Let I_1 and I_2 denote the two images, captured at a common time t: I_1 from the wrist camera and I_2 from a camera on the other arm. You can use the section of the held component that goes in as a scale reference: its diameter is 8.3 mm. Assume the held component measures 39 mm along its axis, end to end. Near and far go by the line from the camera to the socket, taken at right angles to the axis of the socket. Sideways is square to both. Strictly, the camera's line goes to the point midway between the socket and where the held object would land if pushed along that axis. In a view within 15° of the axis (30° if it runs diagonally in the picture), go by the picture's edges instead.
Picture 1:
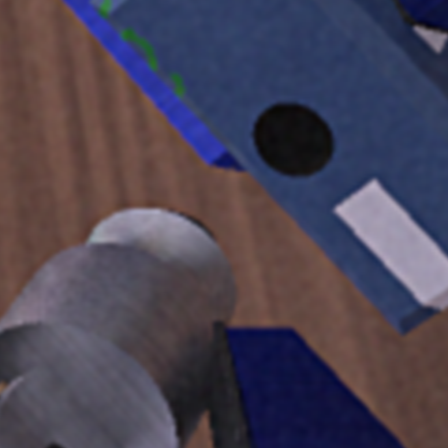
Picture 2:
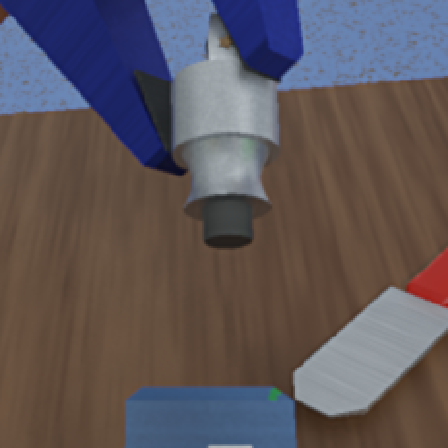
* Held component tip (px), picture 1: (177, 250)
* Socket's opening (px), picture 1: (293, 140)
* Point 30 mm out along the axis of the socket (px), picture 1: (206, 285)
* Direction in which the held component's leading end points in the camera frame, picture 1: [0.39, -0.35, 0.85]
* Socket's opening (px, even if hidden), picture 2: (219, 410)
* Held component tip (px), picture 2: (228, 241)
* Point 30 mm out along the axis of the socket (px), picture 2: (214, 229)
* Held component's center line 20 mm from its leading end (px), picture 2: (224, 128)
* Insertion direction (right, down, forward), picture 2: [0.00, 0.96, -0.30]
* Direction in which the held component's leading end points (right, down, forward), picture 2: [0.00, 0.96, -0.30]
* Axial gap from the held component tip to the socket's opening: 27 mm
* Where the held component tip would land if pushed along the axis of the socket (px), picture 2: (233, 407)
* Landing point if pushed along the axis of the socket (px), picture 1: (257, 125)

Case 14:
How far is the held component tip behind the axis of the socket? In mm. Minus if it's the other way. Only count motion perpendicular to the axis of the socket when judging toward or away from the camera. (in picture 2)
-3

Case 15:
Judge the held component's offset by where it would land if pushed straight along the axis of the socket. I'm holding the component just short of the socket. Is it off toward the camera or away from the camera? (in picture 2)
It's off toward the camera.

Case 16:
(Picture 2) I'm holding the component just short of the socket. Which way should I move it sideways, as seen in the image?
Left.

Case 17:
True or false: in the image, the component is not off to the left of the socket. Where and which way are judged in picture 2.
True

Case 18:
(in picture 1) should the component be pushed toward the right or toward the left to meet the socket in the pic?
toward the right

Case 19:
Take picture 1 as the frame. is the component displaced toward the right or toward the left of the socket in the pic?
toward the left
